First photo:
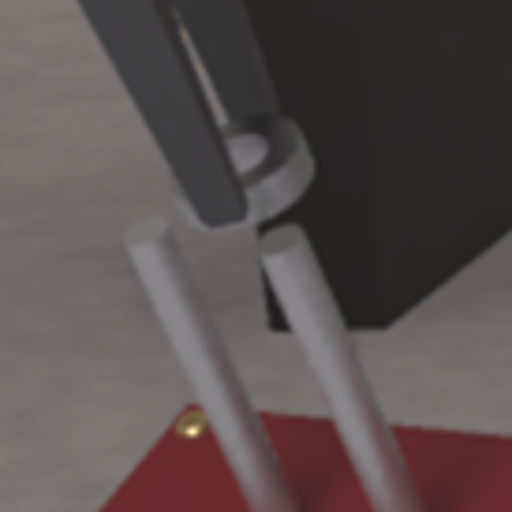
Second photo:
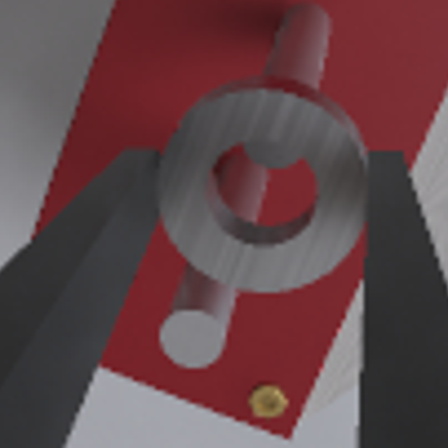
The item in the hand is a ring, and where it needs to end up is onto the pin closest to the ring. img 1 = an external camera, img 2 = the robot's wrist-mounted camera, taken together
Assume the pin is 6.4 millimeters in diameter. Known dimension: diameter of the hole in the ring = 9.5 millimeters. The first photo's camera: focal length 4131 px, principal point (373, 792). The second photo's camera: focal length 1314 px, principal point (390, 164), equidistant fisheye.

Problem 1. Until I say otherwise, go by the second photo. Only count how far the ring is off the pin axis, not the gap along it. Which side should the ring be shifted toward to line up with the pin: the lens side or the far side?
the lens side
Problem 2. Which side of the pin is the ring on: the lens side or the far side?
the far side
